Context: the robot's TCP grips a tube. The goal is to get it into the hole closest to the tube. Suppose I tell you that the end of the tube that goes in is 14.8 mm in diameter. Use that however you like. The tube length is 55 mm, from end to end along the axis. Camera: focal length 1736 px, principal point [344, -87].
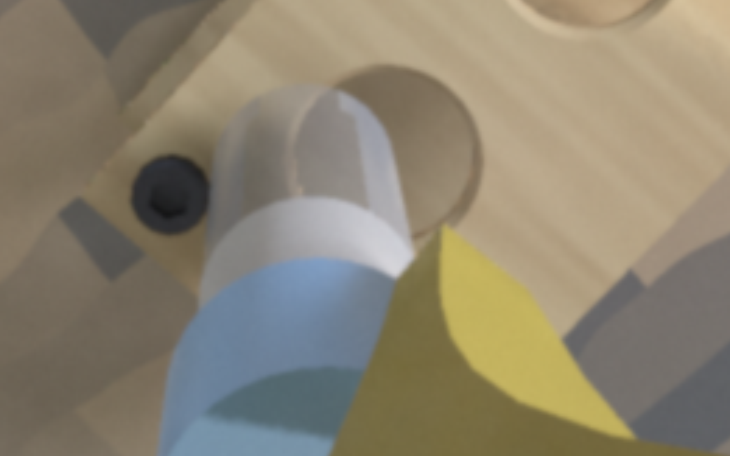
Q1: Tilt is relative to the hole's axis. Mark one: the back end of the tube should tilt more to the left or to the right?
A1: left

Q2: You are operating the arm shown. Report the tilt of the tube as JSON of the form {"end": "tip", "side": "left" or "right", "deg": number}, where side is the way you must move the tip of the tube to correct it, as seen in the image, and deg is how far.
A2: {"end": "tip", "side": "right", "deg": 2}

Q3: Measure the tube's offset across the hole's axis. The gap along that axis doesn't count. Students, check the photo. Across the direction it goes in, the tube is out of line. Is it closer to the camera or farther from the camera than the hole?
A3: Closer

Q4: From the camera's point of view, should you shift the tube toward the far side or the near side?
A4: The far side

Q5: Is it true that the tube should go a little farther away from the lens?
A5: Yes

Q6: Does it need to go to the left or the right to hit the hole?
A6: right

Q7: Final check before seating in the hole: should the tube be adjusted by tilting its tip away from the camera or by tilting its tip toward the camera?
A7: It should be adjusted by tilting its tip 2° away from the camera.
